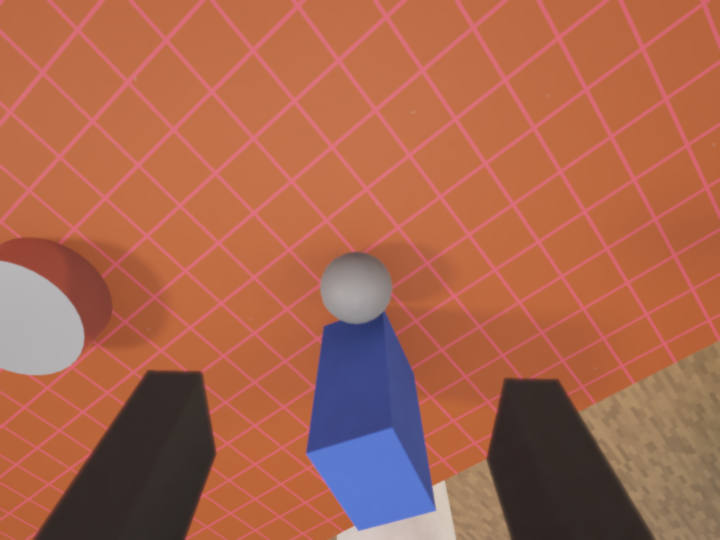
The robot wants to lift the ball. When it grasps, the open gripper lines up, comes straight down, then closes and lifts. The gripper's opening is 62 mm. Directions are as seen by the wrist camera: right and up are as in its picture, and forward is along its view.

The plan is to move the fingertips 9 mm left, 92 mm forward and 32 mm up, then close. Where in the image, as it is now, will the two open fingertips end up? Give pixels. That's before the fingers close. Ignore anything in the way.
(263, 268) and (407, 272)

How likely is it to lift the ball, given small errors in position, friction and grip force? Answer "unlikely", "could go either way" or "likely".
could go either way

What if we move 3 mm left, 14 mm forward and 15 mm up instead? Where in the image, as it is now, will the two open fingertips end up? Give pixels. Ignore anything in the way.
(219, 336) and (467, 342)

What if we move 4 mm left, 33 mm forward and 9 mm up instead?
(235, 344) and (445, 348)

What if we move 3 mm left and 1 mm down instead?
(194, 418) and (478, 424)
